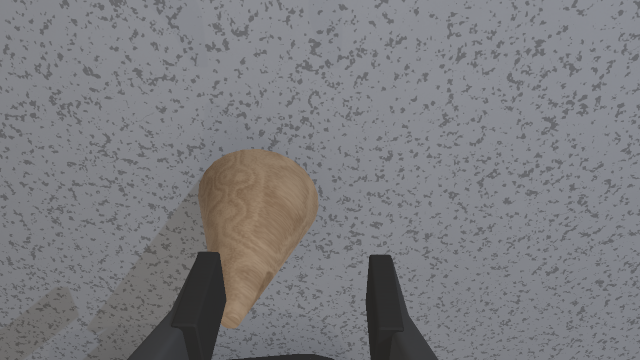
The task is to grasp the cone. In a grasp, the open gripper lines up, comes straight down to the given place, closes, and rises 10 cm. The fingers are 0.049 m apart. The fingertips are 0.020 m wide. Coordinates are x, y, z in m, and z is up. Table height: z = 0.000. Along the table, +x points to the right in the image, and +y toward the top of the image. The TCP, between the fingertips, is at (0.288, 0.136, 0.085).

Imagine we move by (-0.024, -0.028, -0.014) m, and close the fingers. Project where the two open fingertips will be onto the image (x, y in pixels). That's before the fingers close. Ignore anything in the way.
(180, 302) and (301, 304)

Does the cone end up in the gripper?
Yes.

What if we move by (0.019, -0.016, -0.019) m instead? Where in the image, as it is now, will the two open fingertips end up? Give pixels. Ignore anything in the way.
(284, 272) and (408, 274)

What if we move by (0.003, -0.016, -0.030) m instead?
(250, 254) and (368, 255)

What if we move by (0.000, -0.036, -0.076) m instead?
(260, 224) and (352, 226)
